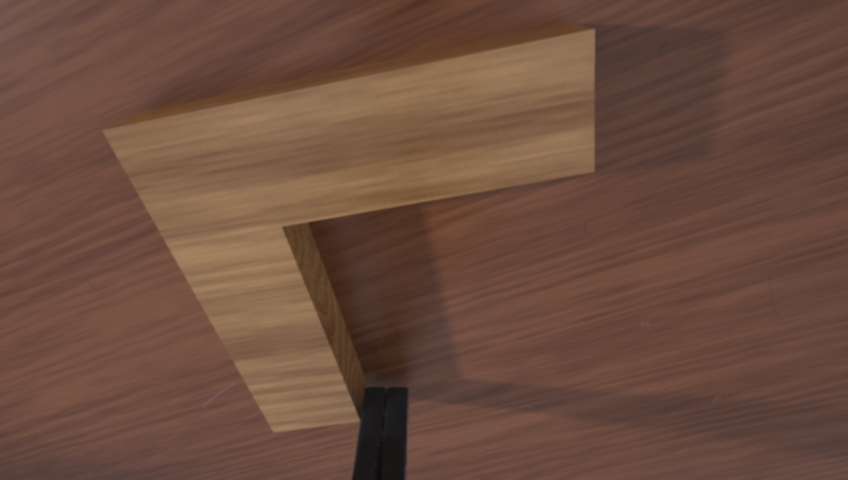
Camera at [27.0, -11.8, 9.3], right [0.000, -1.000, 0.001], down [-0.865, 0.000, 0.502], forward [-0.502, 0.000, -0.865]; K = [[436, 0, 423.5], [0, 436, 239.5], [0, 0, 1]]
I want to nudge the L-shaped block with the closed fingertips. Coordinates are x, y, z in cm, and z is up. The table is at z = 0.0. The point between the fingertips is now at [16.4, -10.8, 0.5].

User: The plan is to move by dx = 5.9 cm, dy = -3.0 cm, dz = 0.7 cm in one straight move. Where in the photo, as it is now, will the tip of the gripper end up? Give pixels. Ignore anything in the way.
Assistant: [514, 237]

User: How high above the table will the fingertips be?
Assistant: 1.3 cm

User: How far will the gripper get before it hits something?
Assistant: All the way
